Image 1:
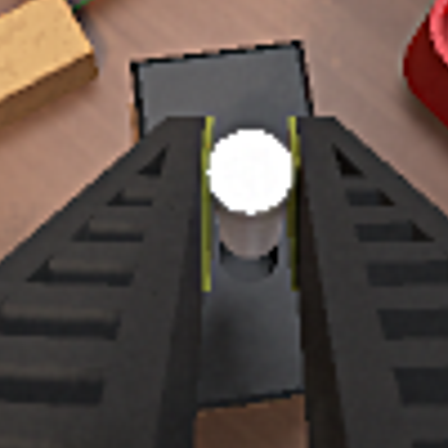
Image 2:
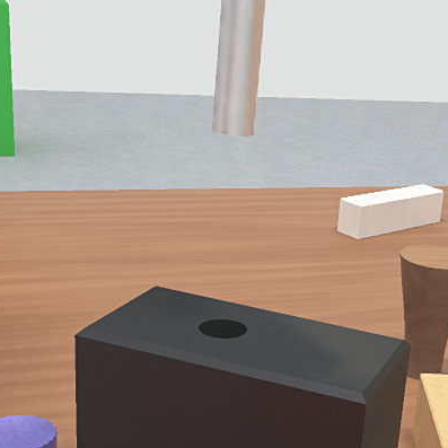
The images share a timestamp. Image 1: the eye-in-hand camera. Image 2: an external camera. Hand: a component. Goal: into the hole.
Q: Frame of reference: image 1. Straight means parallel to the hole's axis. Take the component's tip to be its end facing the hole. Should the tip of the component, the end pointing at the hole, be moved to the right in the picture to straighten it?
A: No

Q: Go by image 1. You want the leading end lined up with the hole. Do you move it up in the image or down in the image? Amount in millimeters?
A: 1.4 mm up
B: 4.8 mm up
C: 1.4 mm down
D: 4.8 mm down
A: A

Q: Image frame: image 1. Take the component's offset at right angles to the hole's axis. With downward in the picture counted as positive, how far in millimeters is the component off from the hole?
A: +1.4 mm

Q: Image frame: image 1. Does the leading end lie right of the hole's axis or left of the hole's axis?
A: left

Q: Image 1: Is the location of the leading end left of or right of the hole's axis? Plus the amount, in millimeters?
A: left, 2.4 mm
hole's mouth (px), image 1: (248, 253)
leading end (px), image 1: (250, 227)
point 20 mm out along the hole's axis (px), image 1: (256, 239)
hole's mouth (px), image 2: (222, 328)
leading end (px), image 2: (232, 132)
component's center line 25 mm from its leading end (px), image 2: (242, 9)
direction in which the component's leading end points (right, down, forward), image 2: [-0.13, 0.94, 0.31]
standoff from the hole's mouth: 44.2 mm
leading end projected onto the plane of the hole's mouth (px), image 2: (224, 323)
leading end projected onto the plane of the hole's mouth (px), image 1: (235, 260)
